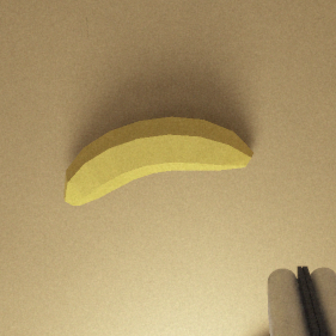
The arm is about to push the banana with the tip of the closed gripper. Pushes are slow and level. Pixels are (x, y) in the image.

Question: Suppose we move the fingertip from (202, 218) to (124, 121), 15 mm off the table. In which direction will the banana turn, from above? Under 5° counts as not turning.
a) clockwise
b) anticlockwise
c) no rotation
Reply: b
